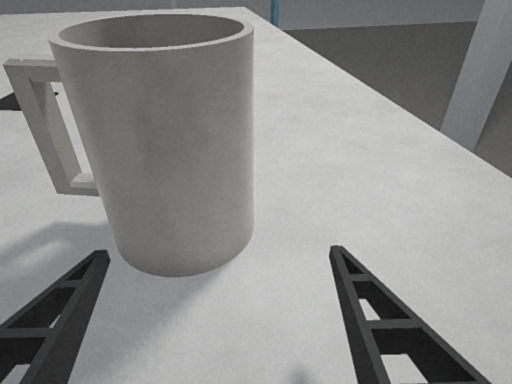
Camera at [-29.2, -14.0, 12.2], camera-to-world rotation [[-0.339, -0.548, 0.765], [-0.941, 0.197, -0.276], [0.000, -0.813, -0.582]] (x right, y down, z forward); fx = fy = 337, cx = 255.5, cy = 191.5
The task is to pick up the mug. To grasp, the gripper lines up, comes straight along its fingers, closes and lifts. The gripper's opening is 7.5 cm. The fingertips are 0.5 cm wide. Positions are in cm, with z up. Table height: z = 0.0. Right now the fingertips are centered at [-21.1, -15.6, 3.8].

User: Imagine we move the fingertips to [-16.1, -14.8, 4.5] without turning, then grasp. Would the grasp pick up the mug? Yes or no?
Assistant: Yes
